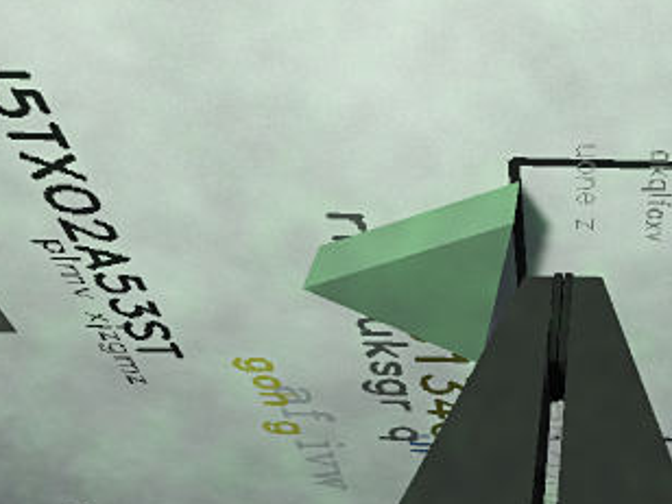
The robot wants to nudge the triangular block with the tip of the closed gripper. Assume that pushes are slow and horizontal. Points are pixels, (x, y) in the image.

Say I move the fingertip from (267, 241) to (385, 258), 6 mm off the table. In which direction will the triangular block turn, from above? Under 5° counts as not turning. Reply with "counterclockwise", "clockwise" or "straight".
counterclockwise
